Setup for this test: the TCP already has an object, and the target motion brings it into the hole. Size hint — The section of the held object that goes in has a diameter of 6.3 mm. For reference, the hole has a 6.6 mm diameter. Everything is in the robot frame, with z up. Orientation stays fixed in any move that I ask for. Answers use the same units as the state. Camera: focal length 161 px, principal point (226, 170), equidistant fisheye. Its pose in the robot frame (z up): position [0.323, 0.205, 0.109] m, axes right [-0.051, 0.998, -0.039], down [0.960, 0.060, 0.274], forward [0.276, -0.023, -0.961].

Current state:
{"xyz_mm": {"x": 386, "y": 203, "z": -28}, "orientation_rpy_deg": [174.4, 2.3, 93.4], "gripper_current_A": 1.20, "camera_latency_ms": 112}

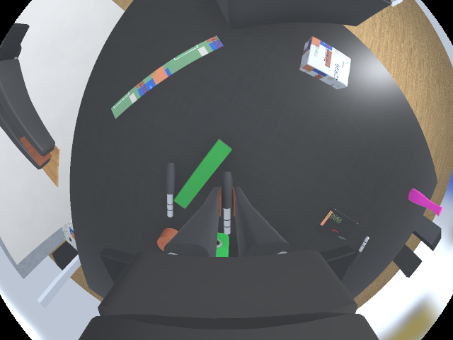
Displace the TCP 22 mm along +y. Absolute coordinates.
{"x": 386, "y": 225, "z": -28}
